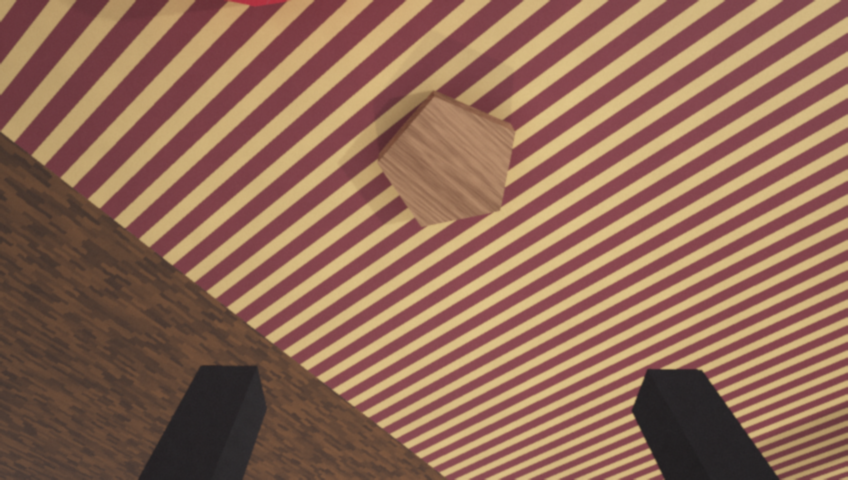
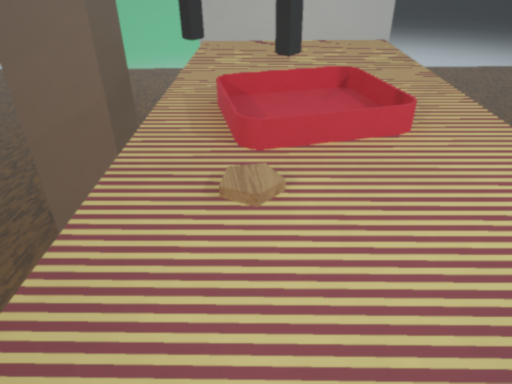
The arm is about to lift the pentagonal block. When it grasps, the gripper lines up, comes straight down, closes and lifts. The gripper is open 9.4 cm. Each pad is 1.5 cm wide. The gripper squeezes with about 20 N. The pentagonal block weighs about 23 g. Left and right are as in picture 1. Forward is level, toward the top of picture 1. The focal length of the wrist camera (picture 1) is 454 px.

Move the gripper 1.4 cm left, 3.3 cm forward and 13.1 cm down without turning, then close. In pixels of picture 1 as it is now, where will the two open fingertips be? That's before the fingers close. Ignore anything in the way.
[303, 111] and [506, 115]

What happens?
A finger hits the pentagonal block on the way in.

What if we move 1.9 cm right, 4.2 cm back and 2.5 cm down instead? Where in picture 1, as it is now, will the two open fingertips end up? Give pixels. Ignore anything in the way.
[362, 410] and [631, 412]

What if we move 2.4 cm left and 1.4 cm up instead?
[140, 433] and [558, 435]
